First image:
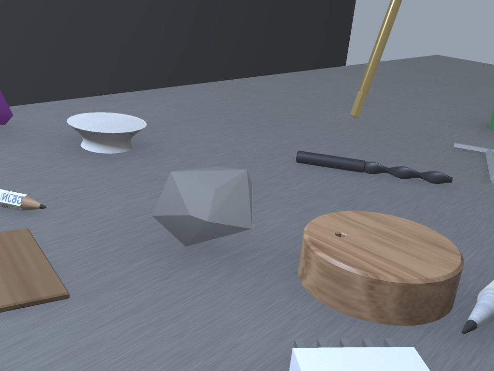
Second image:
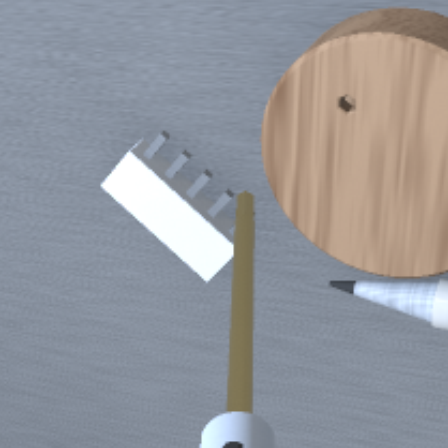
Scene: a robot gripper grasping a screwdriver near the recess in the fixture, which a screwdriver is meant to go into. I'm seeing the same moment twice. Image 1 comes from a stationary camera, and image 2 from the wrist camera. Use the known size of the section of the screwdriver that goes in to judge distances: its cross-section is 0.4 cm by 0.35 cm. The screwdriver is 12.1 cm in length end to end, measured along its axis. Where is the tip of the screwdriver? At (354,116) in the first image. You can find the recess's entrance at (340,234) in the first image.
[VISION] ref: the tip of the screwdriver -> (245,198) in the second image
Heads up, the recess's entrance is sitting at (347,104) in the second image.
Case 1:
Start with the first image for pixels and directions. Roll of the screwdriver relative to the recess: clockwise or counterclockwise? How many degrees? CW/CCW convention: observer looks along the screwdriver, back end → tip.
Hard to tell from this view: somewhere between 17.0 deg clockwise and 17.0 deg counterclockwise. I'd look again from closer, or from another side.

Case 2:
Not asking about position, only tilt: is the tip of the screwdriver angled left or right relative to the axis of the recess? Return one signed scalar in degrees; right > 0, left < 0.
-10.4

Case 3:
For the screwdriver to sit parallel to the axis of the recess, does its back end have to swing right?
no

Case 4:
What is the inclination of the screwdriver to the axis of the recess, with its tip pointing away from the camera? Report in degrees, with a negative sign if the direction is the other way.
-18.7

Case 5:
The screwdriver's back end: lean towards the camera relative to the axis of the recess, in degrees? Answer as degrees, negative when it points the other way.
-18.7

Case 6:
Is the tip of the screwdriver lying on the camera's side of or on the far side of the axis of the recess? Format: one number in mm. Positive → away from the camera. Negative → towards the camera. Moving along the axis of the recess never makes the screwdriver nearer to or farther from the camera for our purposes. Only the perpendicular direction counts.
-5

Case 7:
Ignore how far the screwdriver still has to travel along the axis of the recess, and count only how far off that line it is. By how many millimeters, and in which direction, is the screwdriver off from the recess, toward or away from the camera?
5 mm toward the camera
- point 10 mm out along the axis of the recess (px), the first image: (344,212)
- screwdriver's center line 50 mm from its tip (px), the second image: (241,341)
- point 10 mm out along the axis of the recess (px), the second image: (334,121)
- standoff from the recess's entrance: 51 mm
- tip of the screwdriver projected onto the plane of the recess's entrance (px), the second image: (325,102)
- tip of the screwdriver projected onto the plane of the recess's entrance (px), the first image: (333,238)
